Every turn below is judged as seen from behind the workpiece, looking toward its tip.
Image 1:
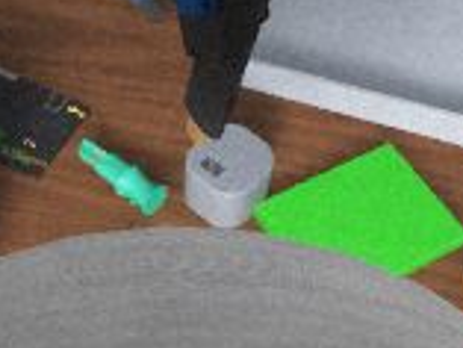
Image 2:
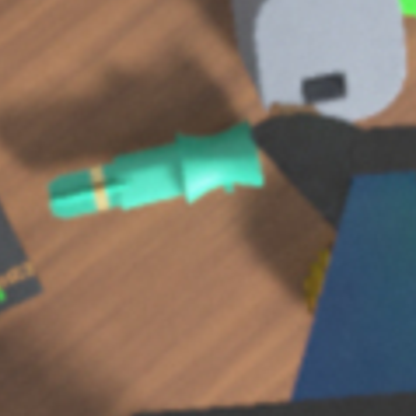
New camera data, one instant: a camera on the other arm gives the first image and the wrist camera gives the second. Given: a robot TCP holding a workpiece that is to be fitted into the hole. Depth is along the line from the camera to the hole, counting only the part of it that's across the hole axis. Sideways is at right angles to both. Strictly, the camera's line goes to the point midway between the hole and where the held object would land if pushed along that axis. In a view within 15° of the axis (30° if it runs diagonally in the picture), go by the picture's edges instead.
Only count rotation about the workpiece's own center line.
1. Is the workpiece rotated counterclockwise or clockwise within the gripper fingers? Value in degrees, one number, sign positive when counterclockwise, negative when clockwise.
-19

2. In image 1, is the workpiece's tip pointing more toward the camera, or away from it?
Away

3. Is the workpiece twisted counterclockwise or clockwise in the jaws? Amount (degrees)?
Clockwise, 19 degrees
